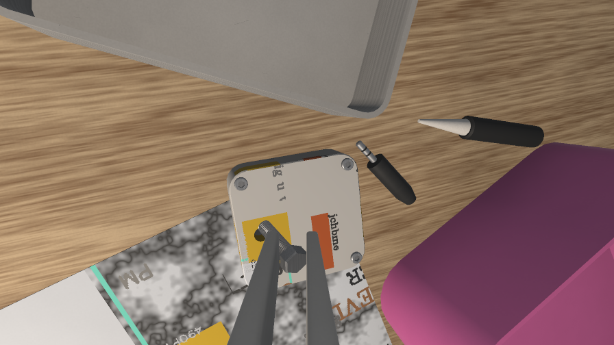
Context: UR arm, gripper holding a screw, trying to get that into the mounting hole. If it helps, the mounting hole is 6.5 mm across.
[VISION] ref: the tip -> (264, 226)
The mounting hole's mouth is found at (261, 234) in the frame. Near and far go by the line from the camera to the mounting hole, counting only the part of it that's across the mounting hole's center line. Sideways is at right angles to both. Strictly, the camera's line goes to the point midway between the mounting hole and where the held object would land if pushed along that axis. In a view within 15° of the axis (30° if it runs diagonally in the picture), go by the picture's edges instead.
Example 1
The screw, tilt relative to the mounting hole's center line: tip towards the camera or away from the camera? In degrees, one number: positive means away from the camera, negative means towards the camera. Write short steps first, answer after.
Tip at (264, 226)
20 mm back along its center line: (286, 251)
If it were straight, that would be at (273, 243)
The difference has a component of 14.7 px away from the camera
At about 2.36 px/mm, that's 14.7 / 2.36 = 6.2 mm
Its tail end leans asin(6.2 / 20) = 18° that way, so its tip points towards the camera
Answer: -18

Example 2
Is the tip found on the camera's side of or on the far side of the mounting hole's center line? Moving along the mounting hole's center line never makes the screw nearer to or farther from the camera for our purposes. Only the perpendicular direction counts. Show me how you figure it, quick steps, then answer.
Tip at (264, 226), mounting hole at (261, 234)
Gap along the axis ≈ 5.7 mm
Pushed straight in, it lands at (262, 221)
Its miss has a component of 11.2 px towards the camera
Scale that way ≈ 2.07 px/mm
Offset = 11.2 / 2.07 = 5.4 mm
Answer: camera's side
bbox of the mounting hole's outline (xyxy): [254, 227, 268, 241]
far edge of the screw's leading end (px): (266, 230)
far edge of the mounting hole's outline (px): (264, 240)
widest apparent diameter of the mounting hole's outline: 15 px
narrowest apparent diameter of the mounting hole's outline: 13 px
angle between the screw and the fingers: 32°
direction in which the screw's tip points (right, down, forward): [-0.53, -0.37, 0.76]
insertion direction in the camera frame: [-0.28, -0.18, 0.94]
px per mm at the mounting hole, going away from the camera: 2.0
